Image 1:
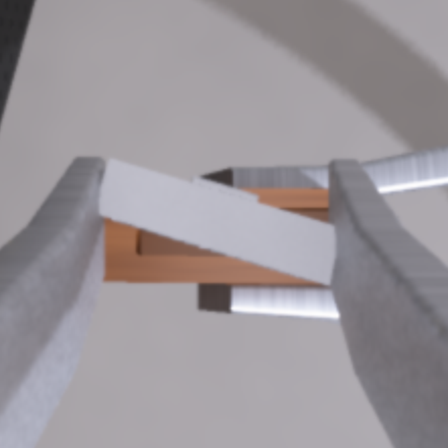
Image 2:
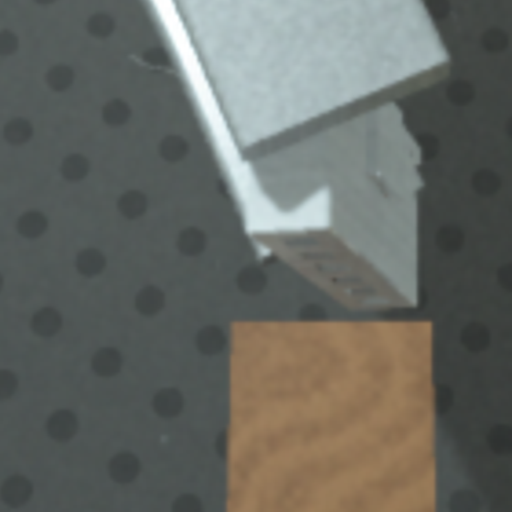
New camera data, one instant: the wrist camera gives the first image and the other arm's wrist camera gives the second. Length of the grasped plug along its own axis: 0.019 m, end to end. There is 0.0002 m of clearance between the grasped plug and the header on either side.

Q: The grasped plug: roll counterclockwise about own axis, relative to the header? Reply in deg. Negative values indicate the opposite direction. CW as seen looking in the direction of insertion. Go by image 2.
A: -15

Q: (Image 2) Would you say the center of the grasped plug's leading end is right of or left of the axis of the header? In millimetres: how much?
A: 0.3 mm right

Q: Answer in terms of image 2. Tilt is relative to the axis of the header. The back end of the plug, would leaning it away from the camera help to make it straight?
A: Yes

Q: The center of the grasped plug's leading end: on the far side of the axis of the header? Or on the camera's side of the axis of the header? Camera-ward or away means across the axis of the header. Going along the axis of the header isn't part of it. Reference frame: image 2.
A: far side

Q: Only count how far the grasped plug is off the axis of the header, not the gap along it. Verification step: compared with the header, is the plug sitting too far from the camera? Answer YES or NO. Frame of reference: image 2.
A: YES

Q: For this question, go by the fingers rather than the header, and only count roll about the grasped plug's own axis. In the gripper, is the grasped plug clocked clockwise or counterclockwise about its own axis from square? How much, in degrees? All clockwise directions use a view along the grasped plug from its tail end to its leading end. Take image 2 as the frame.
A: 15° clockwise

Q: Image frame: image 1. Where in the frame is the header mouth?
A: (235, 231)

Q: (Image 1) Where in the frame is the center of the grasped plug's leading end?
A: (216, 226)

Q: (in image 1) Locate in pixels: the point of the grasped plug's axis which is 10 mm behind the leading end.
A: (216, 223)

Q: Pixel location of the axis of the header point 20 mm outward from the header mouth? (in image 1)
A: (232, 226)

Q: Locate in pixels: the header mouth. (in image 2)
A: (337, 375)

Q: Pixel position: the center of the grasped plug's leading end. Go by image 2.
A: (340, 274)

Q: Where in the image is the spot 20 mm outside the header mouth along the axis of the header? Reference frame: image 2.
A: (337, 186)

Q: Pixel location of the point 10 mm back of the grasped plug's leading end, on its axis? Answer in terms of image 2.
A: (340, 182)

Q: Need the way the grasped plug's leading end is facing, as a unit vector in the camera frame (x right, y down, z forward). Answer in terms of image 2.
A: [0.00, 0.93, -0.35]

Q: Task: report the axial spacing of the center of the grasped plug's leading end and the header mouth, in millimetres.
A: 11.3

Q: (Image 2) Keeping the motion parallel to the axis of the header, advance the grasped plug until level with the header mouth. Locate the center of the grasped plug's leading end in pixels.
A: (340, 381)

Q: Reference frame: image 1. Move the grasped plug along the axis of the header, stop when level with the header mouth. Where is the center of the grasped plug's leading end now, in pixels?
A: (219, 229)

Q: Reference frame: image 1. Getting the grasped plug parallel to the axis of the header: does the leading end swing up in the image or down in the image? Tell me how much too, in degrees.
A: 0°
